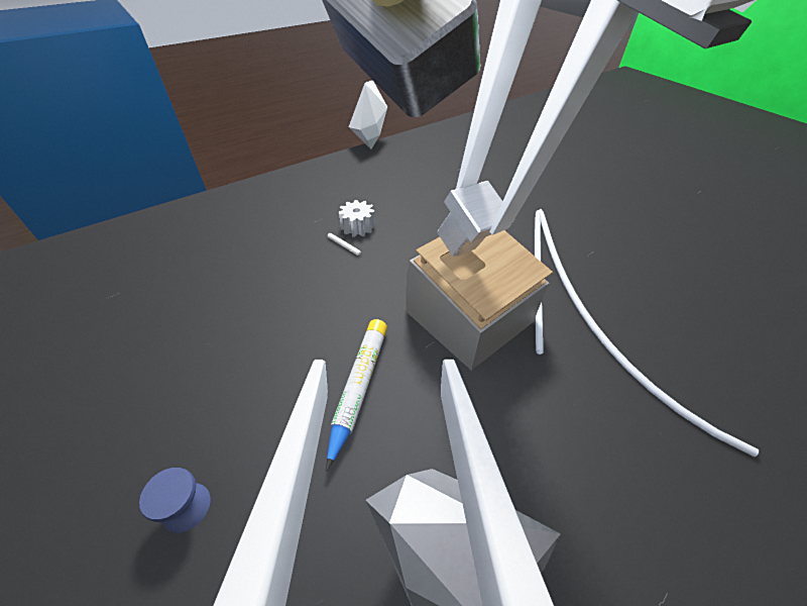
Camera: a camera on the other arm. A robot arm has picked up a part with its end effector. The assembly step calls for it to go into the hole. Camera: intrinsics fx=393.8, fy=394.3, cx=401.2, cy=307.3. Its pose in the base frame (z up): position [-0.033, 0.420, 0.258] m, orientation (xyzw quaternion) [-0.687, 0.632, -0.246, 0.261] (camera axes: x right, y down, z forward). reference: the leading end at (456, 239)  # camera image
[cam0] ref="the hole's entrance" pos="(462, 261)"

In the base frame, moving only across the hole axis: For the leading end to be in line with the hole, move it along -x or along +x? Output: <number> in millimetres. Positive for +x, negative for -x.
-6.4
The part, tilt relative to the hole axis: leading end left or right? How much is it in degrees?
left, 13°
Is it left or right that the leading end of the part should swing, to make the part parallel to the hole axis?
right
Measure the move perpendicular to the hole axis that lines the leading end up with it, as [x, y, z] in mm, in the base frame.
[-6.4, -8.0, -2.0]
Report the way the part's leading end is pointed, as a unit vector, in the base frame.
[0.23, 0.34, -0.91]
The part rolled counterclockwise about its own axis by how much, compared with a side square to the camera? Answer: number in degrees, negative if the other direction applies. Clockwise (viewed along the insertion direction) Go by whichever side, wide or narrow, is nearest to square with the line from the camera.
-25
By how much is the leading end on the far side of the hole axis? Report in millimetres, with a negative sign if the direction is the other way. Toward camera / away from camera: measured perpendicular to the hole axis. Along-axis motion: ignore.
4.2
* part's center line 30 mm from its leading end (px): (477, 213)
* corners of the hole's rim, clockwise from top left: (437, 257), (463, 242), (487, 265), (462, 281)
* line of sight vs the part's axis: 45°
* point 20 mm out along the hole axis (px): (470, 242)
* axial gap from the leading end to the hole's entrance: 14.2 mm
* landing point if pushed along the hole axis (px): (452, 253)
